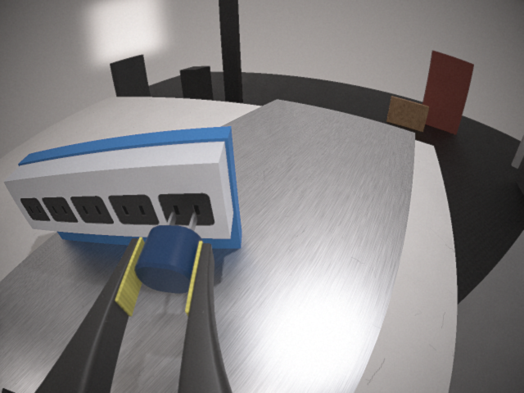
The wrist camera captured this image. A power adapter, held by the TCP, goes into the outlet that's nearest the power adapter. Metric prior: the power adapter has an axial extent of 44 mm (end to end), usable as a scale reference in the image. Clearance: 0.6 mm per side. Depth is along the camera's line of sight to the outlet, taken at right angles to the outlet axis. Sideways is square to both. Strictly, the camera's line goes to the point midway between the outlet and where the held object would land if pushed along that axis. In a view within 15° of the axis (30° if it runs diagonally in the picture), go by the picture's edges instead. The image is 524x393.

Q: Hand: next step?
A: Turn the power adapter 3 degrees counterclockwise, as seen from its rear end. Then slide it straight in.

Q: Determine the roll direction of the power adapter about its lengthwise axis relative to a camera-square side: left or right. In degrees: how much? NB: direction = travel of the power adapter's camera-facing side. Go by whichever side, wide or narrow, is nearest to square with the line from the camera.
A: Left, 24 degrees
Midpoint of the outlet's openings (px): (186, 210)
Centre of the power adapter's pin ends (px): (184, 215)
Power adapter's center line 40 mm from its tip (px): (165, 273)
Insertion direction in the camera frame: [-0.01, -0.63, 0.78]
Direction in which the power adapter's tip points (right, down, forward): [0.00, -0.61, 0.80]
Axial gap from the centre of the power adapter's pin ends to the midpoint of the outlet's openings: 4.6 mm
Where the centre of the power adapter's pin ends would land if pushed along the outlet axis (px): (186, 210)
